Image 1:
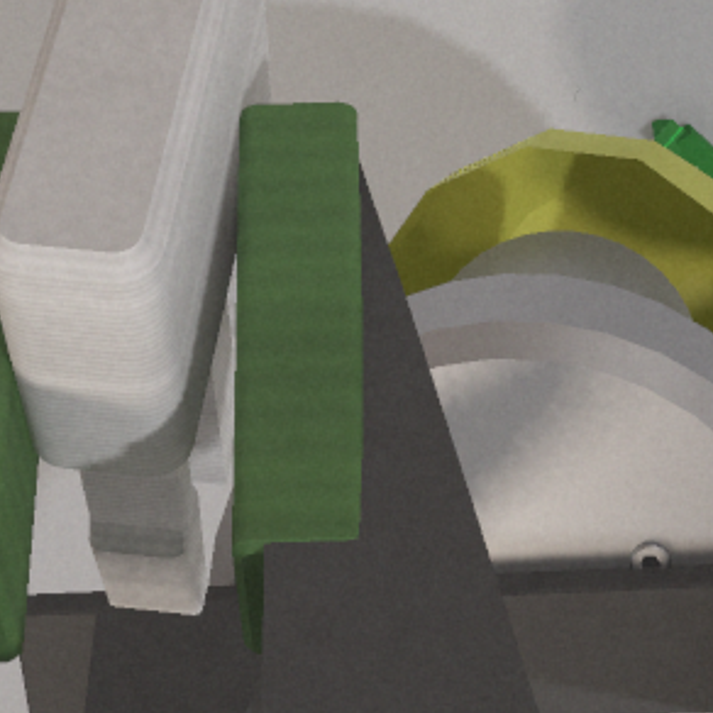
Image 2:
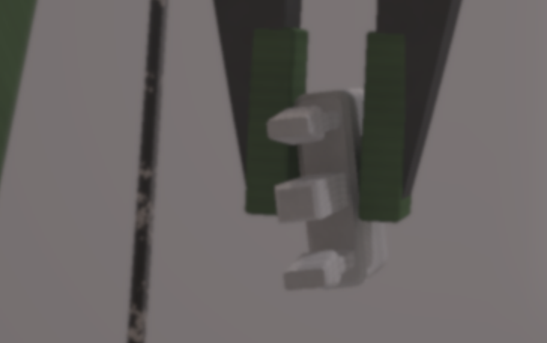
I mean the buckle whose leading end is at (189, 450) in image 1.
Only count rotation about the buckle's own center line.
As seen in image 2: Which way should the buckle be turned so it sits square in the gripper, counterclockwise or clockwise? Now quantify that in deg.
Clockwise, 9.0°
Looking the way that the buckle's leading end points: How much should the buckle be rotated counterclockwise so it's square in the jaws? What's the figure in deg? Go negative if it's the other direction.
9.0
